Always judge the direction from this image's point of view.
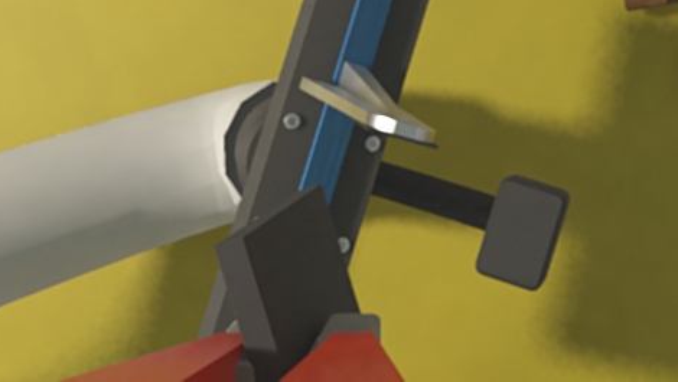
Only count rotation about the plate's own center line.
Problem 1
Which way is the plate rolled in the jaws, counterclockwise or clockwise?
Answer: Counterclockwise

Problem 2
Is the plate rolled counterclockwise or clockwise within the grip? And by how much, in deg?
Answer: 18° counterclockwise

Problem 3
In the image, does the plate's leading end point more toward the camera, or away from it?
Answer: Away
